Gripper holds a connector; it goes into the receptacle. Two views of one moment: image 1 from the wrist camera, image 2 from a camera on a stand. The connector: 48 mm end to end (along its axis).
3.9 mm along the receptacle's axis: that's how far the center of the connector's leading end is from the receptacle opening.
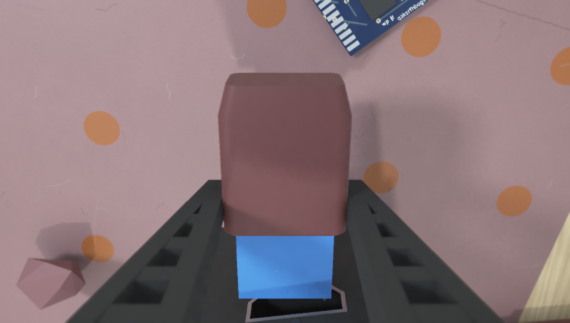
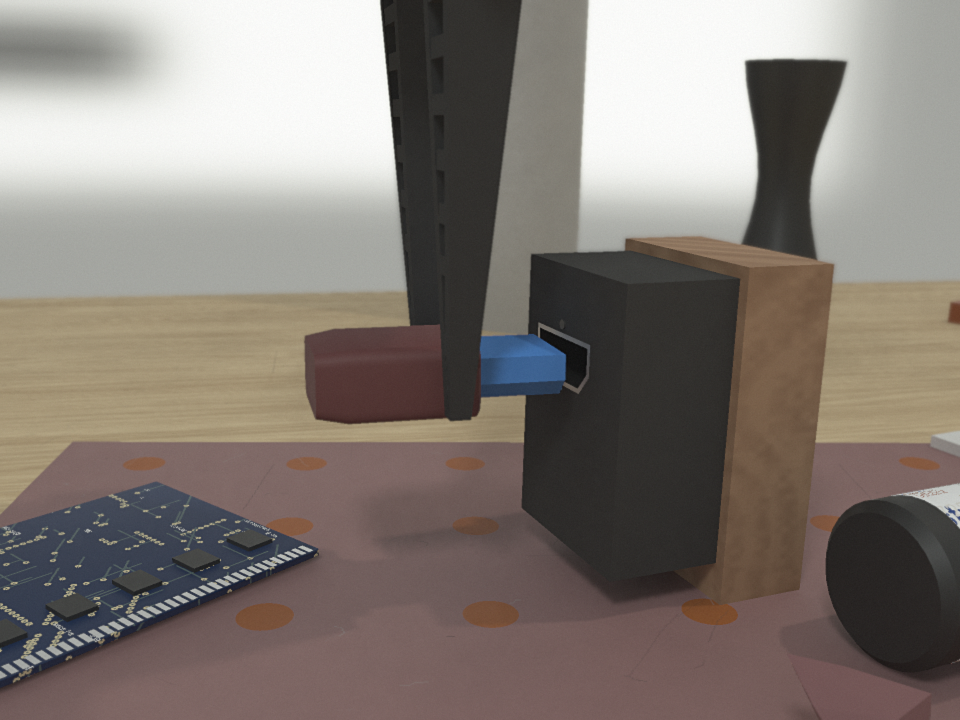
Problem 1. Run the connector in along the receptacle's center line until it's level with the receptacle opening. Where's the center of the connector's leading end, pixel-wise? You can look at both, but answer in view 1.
(287, 300)
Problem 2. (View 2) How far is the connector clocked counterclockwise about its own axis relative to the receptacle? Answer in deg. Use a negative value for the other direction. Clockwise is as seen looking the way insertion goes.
1
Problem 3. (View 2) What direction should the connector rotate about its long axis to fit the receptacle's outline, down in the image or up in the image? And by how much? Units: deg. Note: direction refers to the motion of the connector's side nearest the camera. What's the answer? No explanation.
Down, 1°
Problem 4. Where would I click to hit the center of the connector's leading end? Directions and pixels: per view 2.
(549, 364)
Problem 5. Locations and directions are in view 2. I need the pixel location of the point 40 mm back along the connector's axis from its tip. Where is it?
(352, 373)
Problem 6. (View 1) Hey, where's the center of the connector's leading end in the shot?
(284, 287)
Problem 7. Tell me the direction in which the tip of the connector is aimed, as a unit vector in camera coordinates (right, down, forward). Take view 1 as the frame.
[0.00, 0.93, 0.37]
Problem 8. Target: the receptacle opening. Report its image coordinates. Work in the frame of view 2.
(562, 358)
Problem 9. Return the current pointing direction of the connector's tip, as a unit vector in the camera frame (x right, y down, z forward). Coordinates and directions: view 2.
[0.97, -0.05, 0.25]
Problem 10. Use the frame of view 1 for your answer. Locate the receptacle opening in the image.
(295, 301)
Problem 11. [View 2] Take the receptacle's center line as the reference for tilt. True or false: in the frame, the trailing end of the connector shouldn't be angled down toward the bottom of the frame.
False
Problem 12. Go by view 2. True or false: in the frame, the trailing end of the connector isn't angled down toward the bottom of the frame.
True
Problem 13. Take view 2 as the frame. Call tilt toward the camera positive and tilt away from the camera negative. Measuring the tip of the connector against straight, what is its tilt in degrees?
+8°
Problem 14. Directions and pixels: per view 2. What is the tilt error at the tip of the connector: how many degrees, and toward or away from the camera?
8° toward the camera
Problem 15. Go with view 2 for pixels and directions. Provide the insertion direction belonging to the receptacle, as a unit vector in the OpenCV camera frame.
[0.92, -0.07, 0.39]
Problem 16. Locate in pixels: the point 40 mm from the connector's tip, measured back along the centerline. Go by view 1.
(284, 120)
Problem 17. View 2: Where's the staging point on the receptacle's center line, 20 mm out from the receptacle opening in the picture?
(472, 366)
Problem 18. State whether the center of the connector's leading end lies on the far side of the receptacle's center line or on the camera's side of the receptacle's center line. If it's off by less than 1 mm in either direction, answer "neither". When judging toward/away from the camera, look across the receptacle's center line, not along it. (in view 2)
Camera's side
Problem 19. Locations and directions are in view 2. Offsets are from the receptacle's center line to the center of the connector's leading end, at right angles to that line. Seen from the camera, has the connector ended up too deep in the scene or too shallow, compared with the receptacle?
Too shallow
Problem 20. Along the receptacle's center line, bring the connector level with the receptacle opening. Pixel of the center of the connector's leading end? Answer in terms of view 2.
(566, 362)
